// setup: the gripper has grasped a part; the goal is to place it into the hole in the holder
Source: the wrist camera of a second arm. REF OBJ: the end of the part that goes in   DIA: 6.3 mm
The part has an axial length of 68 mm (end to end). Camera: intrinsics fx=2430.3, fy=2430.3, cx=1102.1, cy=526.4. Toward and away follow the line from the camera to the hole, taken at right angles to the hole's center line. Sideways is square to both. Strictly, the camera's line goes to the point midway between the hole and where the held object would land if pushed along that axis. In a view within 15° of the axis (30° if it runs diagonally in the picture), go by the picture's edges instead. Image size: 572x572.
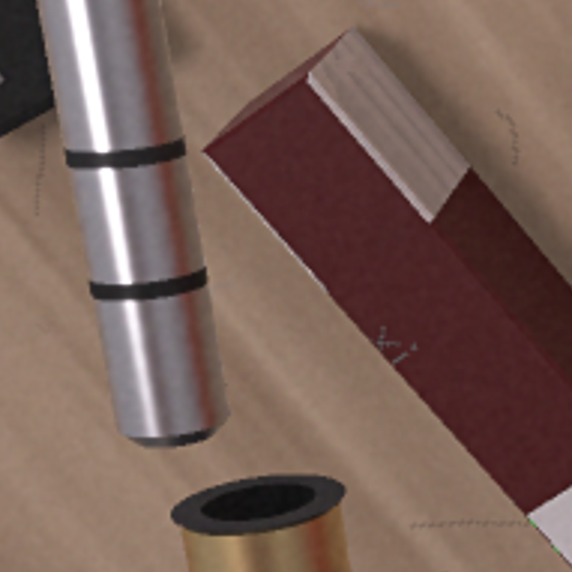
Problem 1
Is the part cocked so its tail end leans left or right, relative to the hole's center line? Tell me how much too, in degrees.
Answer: Right, 1 degree
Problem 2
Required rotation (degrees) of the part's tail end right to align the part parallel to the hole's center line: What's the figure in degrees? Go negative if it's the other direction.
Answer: -1
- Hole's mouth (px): [259, 502]
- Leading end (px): [176, 436]
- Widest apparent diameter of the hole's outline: 116 px
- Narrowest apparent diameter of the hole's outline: 34 px
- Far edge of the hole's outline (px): [255, 486]
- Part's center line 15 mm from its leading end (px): [131, 184]
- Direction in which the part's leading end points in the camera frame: [0.04, 0.94, 0.33]
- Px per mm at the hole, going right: 17.8
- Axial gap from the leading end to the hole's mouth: 4 mm
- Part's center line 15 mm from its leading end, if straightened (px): [129, 186]
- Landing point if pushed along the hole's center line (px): [189, 505]
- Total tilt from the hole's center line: 1 degree
